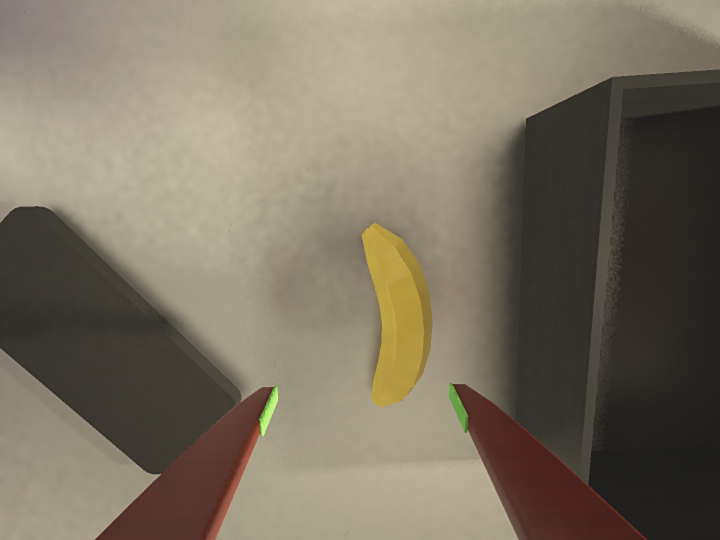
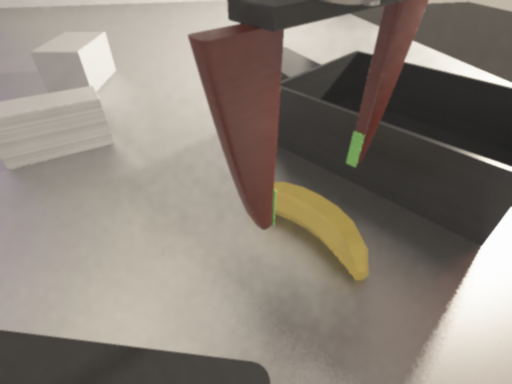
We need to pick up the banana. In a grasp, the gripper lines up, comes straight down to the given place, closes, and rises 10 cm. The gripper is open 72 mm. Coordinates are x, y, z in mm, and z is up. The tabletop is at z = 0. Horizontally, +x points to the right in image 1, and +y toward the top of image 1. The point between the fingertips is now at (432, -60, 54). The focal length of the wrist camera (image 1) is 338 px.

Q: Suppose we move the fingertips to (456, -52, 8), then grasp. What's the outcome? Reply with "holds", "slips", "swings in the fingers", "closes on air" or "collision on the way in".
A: holds

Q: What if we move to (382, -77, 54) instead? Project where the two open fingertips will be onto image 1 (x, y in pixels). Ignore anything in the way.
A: (161, 426) and (328, 424)
